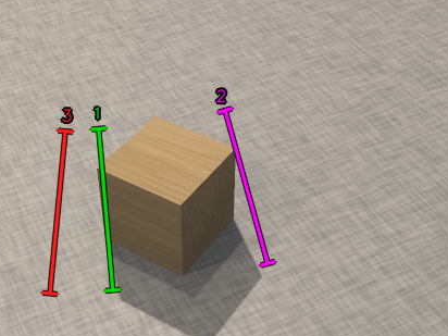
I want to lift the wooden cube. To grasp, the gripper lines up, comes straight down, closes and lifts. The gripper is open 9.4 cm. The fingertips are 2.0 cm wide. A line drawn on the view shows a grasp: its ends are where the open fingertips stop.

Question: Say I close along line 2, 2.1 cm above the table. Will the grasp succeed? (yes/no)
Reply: no
